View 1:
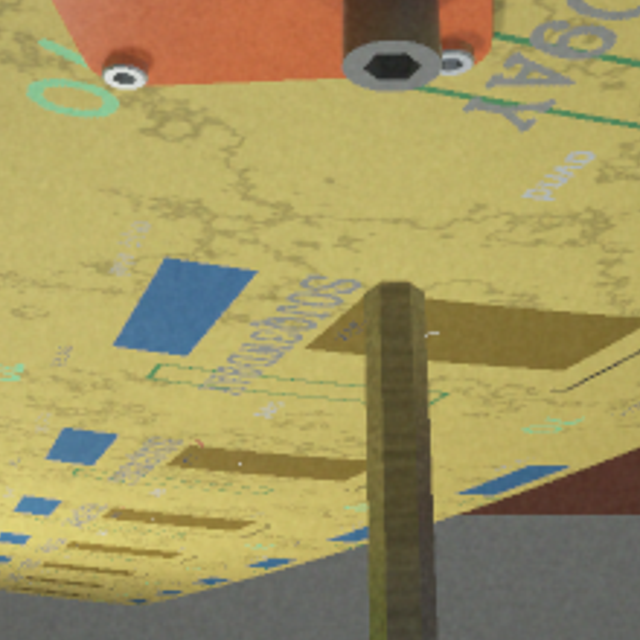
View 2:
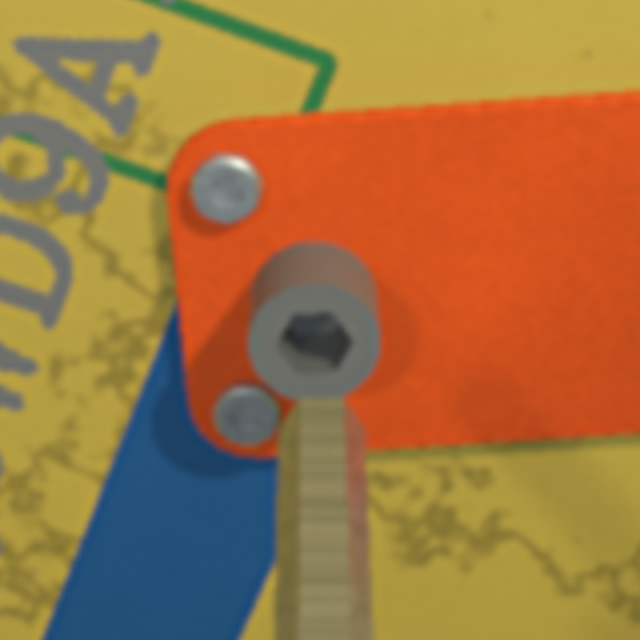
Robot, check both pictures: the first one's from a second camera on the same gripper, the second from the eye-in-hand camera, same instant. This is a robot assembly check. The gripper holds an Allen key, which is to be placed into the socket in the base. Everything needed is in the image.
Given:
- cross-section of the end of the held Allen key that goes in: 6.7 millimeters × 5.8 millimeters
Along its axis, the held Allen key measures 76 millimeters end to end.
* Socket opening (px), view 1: (392, 67)
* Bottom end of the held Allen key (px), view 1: (394, 289)
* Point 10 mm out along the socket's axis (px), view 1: (393, 143)
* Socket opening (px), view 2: (314, 343)
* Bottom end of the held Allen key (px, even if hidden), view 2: (321, 426)
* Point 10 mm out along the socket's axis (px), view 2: (316, 397)
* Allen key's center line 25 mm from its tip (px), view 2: (323, 622)
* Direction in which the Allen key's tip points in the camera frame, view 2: [0.01, -0.55, 0.84]
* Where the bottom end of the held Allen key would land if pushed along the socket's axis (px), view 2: (316, 285)
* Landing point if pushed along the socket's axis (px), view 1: (390, 91)
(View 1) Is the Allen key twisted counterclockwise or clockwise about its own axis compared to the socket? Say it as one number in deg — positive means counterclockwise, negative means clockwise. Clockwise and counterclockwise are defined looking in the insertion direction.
-4
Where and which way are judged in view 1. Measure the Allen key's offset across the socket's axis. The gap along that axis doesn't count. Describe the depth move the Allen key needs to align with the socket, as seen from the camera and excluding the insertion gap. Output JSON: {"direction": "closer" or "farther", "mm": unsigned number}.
{"direction": "closer", "mm": 5.7}
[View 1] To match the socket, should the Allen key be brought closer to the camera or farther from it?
Closer
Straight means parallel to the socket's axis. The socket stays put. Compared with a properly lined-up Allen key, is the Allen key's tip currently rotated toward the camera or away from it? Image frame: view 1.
The tip is rotated 3° away from the camera.
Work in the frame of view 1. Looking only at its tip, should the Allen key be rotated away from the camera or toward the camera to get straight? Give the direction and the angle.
Toward the camera, 3°
